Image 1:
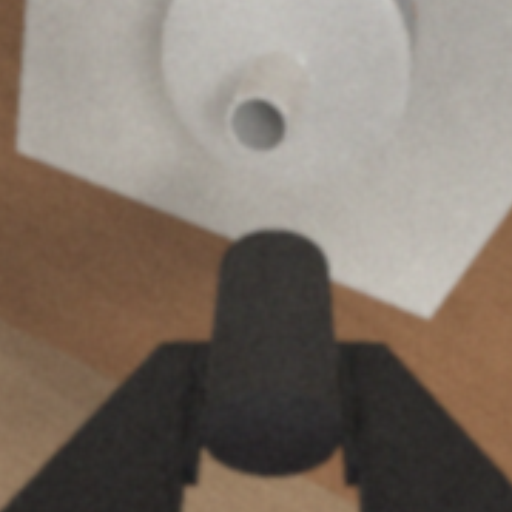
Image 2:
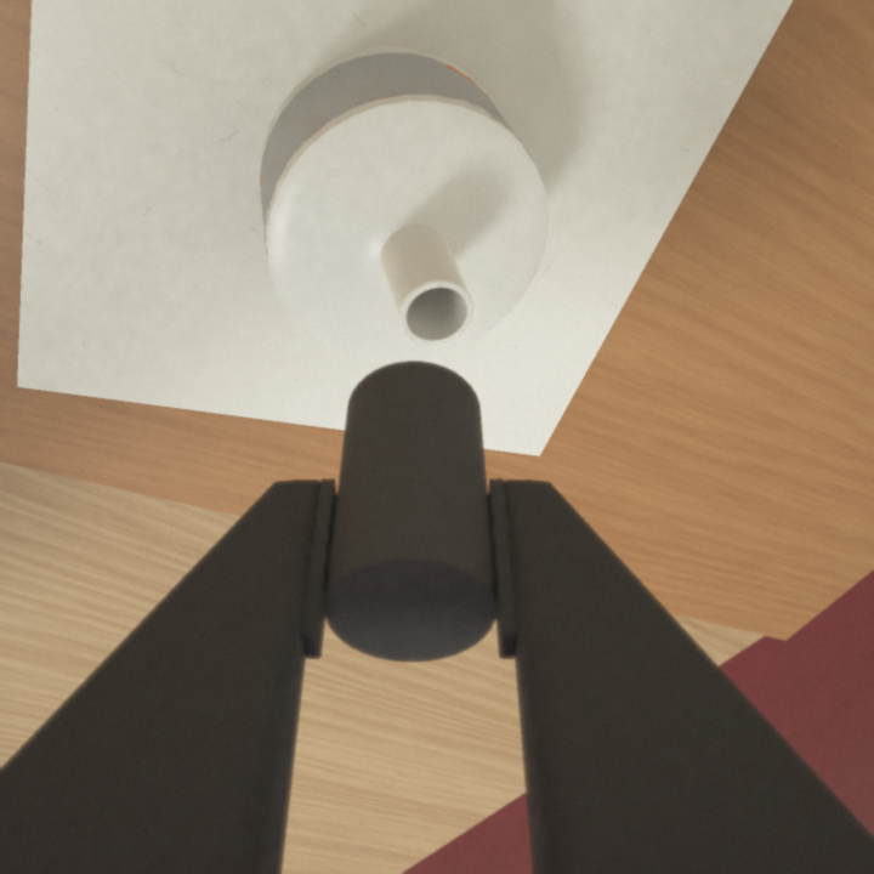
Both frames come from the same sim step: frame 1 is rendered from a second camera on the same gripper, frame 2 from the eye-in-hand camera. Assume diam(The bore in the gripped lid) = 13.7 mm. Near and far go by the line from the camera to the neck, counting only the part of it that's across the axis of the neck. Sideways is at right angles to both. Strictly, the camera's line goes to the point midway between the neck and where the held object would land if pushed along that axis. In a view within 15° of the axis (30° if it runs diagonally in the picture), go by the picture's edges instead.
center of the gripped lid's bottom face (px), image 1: (274, 273)
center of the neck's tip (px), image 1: (258, 125)
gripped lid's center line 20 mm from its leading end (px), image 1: (272, 367)
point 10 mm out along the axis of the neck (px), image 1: (245, 151)
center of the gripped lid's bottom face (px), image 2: (414, 413)
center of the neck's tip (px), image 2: (436, 314)
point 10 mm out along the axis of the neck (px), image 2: (449, 349)
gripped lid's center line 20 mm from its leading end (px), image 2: (412, 529)
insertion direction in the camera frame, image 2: [-0.19, -0.66, 0.72]
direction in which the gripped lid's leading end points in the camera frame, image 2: [0.00, -0.67, 0.74]
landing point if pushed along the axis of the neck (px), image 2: (375, 281)
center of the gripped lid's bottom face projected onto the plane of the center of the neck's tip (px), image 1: (309, 167)

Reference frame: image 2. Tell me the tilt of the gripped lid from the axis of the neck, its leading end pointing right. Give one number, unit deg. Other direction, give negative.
11

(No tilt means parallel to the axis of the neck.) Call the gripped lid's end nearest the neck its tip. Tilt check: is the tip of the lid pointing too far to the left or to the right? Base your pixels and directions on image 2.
right

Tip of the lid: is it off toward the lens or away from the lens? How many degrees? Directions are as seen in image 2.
Away from the lens, 3°

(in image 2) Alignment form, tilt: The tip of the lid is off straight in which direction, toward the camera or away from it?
The tip is off straight by 3° away from the camera.

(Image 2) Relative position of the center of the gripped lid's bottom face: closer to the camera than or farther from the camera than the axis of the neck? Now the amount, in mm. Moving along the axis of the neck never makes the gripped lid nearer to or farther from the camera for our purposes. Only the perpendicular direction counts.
10 mm closer

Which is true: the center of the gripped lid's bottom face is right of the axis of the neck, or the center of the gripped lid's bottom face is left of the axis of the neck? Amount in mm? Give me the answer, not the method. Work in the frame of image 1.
12 mm right

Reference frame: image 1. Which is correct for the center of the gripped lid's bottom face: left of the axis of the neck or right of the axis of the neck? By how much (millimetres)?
12 mm right
